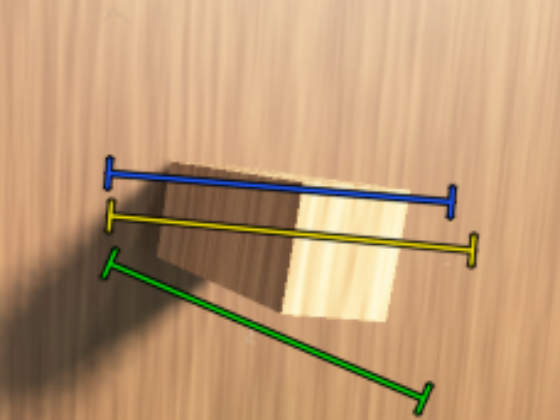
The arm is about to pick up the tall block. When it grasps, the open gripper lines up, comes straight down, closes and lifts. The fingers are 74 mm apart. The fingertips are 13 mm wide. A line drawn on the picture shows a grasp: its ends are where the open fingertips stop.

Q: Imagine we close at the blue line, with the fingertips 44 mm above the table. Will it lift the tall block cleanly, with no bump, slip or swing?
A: Yes.
